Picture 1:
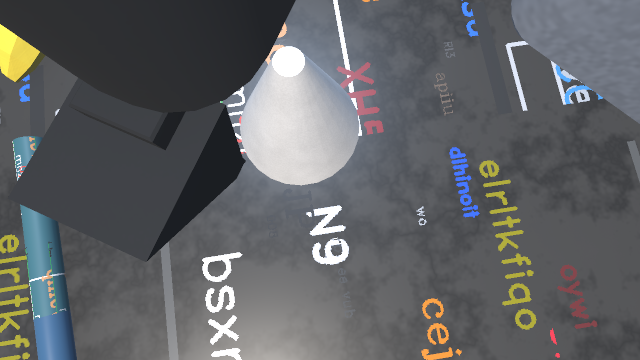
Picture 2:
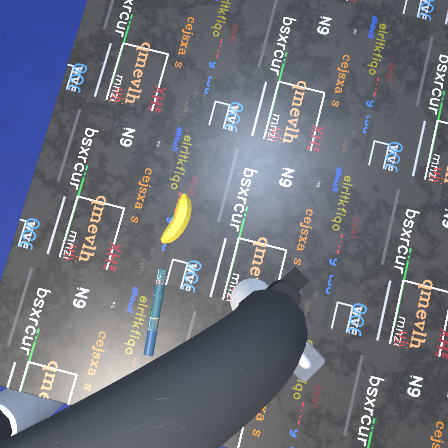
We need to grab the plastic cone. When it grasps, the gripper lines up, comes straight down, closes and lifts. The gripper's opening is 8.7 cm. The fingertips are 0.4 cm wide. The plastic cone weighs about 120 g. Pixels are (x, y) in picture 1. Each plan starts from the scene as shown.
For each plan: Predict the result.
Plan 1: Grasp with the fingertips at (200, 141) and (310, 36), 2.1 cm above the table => A finger catches its edge, and pushes it aside.
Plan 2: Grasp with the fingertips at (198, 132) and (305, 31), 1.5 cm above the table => The fingers miss it, and close on air.
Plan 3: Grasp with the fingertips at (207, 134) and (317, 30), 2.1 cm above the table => It slips out as the fingers close.
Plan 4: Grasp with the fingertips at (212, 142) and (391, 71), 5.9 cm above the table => It slips out as the fingers close.
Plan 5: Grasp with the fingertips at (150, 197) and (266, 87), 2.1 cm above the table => A finger hits the plastic cone on the way in.
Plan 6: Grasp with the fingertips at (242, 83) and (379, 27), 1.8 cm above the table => A finger catches its edge, and pushes it aside.
